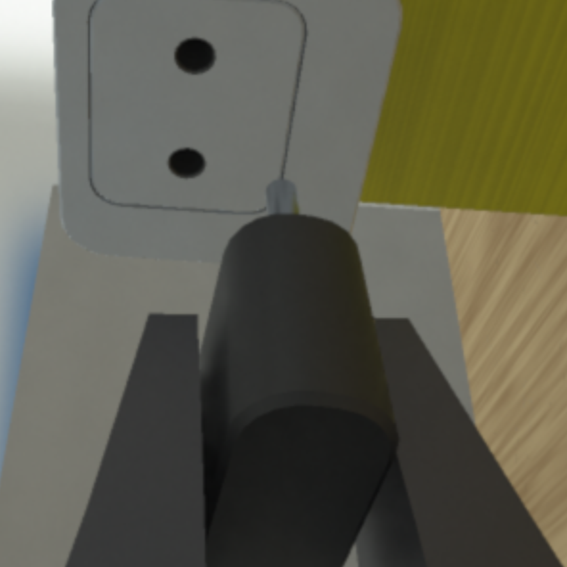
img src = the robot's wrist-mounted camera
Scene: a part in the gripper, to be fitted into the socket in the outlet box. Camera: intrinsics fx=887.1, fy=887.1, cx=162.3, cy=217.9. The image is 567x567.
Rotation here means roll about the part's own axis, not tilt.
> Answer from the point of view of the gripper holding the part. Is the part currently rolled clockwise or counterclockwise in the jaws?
Clockwise
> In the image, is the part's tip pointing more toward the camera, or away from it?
Away
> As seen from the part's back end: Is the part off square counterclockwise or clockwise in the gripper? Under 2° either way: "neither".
Clockwise
